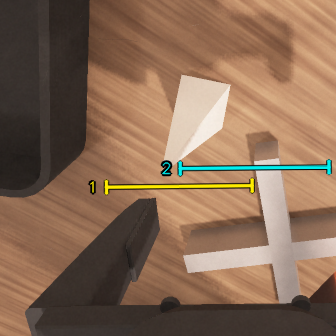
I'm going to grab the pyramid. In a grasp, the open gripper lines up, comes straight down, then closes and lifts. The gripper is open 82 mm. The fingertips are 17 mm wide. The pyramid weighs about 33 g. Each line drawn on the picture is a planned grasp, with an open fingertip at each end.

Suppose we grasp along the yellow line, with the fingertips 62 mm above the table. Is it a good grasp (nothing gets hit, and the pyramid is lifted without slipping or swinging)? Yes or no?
No
